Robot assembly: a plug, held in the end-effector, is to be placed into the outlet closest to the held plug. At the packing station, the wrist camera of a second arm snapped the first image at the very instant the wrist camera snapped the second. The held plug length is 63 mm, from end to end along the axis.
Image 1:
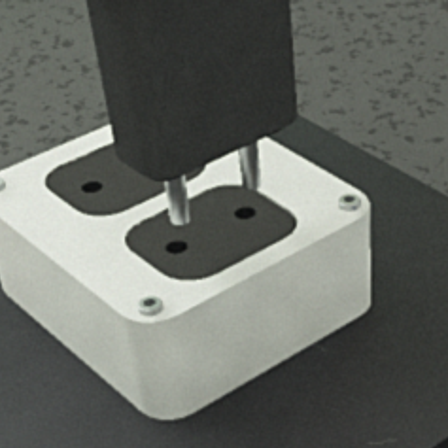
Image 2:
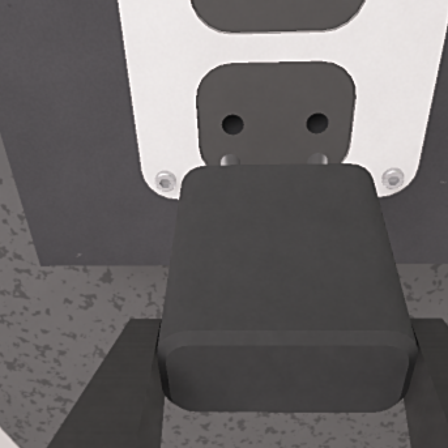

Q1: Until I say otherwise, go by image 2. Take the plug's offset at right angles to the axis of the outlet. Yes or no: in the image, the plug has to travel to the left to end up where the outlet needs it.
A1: No

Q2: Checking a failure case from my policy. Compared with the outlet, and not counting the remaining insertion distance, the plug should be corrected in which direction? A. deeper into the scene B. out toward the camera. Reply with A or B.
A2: B
